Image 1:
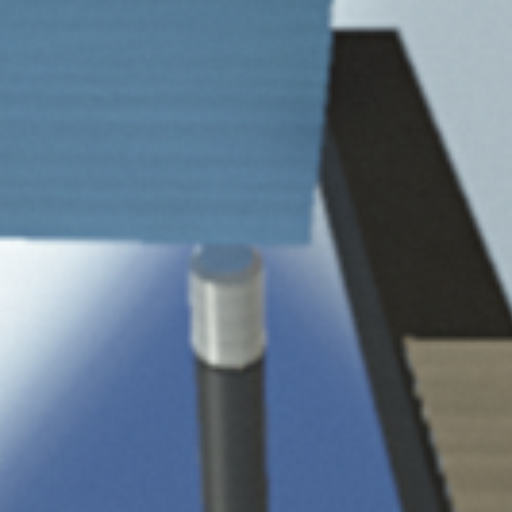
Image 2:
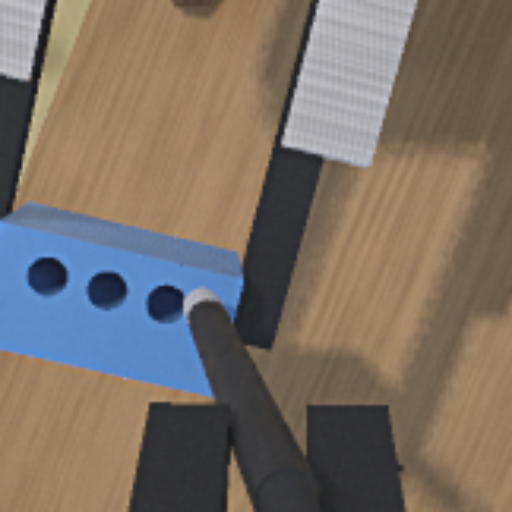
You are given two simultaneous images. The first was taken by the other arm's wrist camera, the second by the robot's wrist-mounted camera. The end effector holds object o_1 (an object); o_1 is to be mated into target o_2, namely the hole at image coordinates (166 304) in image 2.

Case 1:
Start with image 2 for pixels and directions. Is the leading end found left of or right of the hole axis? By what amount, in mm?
right, 8.3 mm

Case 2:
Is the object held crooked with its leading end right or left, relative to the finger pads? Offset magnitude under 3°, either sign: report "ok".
left

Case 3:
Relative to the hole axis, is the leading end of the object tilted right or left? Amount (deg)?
left, 5°

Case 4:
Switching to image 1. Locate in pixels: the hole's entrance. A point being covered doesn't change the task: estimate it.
(161, 191)

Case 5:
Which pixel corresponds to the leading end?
(225, 255)

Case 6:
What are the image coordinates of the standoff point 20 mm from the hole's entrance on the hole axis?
(155, 327)

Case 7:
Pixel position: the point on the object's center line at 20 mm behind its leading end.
(230, 389)

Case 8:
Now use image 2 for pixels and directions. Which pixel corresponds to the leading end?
(201, 305)

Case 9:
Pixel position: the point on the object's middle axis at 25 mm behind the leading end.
(212, 331)

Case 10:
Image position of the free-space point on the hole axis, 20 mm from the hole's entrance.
(163, 322)

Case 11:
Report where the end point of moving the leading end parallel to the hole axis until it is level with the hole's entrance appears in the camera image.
(201, 300)

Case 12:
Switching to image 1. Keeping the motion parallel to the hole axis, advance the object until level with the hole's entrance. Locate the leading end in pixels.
(229, 207)
